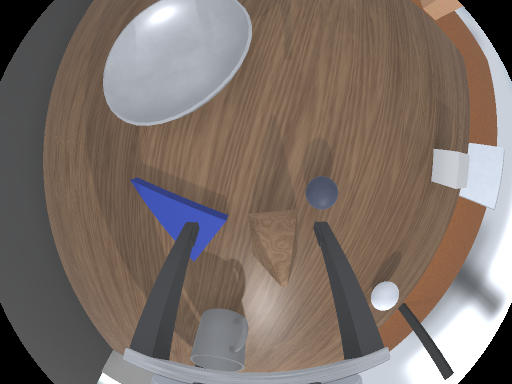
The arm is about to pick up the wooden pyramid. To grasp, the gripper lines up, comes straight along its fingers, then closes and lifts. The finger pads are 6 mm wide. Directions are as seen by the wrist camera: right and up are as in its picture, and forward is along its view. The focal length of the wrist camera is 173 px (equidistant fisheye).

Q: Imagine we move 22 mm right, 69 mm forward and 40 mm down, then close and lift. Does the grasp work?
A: Yes.

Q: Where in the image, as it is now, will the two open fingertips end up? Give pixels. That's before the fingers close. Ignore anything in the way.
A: (242, 250) and (310, 248)

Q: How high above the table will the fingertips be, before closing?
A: 39 mm
